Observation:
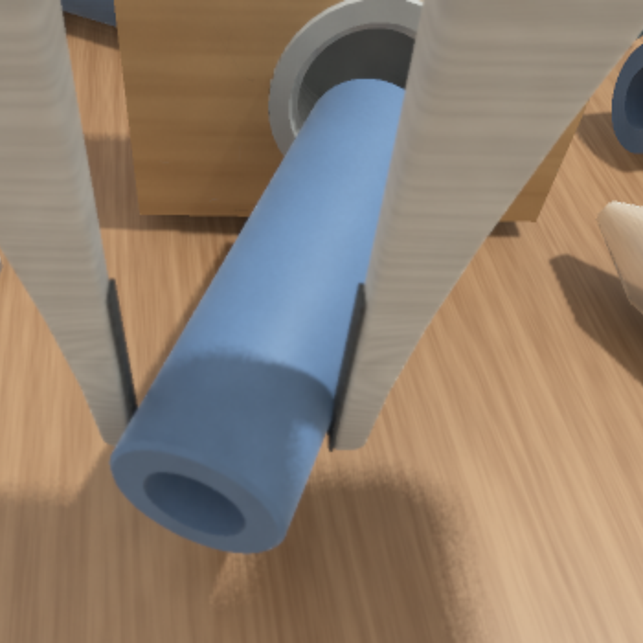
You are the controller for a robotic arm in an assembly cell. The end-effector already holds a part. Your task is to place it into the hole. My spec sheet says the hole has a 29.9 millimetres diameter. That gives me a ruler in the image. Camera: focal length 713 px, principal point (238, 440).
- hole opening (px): (367, 105)
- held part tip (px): (369, 144)
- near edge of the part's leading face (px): (360, 78)
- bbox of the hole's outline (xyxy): [298, 33, 438, 166]
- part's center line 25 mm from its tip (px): (333, 217)
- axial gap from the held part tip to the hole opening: 8 mm
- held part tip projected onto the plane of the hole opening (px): (366, 122)
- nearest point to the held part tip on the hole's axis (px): (371, 126)
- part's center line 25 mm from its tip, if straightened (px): (381, 220)
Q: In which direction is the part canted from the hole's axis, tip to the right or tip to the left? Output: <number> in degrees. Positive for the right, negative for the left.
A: +21
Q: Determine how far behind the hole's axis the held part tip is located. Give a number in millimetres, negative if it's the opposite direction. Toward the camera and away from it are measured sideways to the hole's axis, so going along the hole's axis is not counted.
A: +4
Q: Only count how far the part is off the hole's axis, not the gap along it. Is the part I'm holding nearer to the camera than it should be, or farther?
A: It's farther than it should be.
